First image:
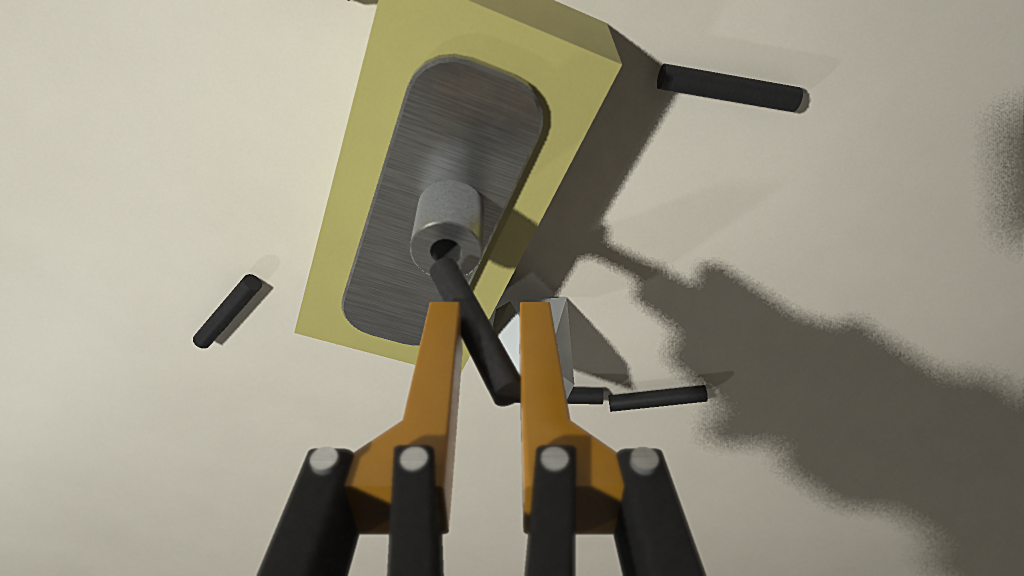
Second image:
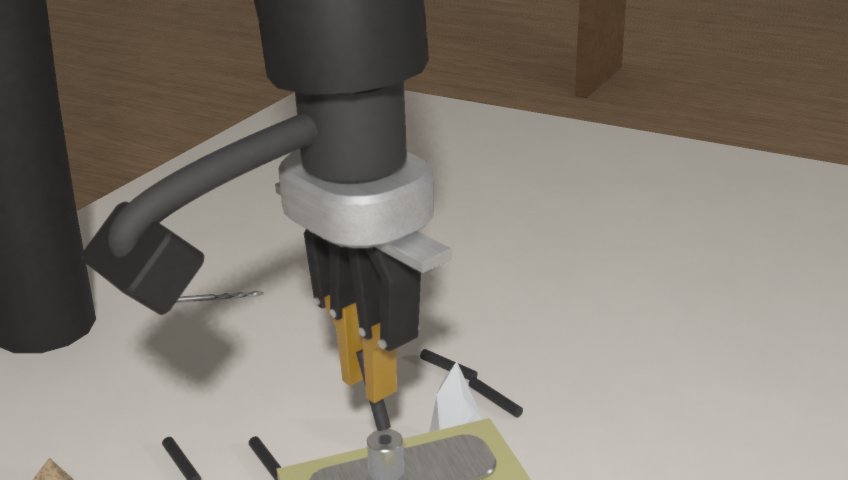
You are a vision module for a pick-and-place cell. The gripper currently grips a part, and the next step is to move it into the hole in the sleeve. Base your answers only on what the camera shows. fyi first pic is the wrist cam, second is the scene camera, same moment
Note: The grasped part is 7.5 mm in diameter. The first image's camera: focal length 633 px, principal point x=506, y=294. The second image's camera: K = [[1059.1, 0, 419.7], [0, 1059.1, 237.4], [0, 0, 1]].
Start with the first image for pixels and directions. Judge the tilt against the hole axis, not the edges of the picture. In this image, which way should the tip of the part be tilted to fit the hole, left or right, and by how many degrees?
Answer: Right, 23 degrees

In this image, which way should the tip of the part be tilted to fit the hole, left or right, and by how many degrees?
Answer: Right, 23 degrees
